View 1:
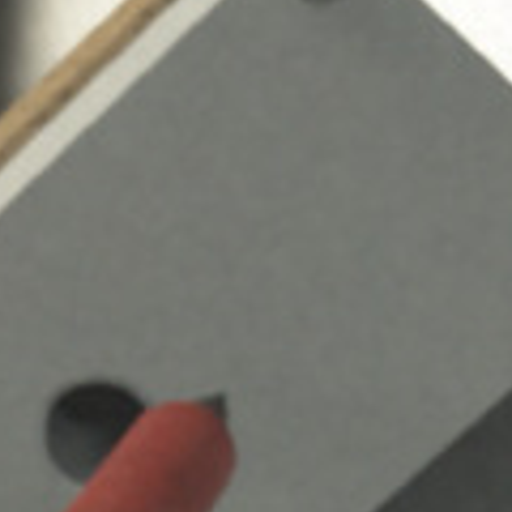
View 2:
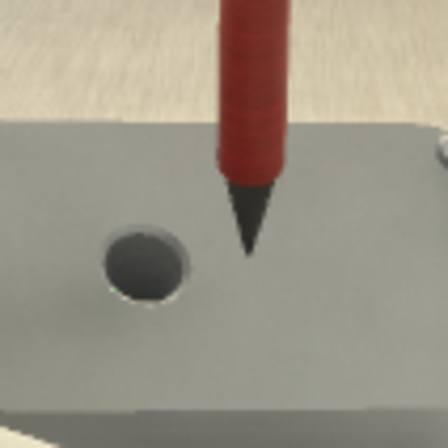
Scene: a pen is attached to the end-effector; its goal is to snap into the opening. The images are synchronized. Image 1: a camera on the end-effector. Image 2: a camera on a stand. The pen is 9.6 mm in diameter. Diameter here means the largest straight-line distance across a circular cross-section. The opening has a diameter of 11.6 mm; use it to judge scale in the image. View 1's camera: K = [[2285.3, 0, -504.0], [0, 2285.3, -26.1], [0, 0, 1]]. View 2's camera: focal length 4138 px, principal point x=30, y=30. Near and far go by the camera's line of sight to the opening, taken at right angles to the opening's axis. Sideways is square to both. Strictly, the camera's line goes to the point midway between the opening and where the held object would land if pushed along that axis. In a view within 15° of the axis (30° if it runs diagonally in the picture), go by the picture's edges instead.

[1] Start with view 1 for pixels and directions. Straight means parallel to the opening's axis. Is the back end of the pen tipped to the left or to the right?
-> left
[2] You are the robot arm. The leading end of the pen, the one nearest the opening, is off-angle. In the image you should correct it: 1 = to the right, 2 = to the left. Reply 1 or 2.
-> 2
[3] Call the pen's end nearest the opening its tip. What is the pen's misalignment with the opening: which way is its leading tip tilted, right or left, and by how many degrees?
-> Right, 14 degrees
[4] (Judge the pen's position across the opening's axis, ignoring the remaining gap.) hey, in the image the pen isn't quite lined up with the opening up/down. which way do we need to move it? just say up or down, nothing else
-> down
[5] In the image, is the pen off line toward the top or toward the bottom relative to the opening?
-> Toward the top
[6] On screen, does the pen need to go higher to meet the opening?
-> No
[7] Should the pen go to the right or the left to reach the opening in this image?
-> The left
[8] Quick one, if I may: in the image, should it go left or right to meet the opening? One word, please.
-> left
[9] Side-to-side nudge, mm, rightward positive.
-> -11.4 mm
